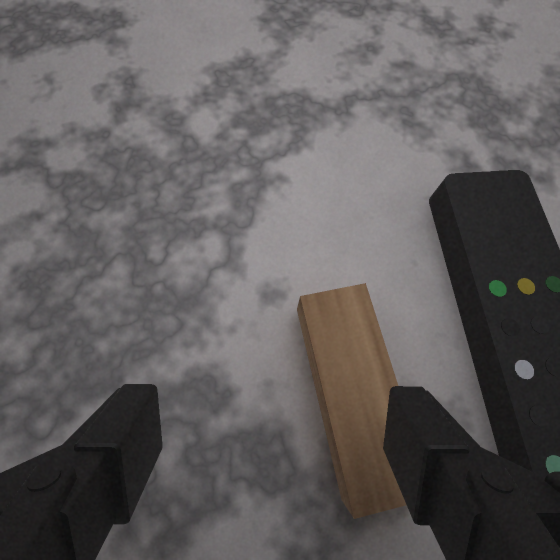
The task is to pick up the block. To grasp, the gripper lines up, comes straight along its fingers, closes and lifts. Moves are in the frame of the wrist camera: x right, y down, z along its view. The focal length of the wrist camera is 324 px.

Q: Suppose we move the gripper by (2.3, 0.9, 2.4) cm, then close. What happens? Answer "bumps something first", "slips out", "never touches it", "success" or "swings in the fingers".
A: success

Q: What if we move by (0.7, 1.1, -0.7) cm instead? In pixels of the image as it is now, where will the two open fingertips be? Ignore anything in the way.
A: (179, 474) and (425, 475)

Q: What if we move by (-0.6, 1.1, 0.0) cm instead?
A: (137, 458) and (362, 459)
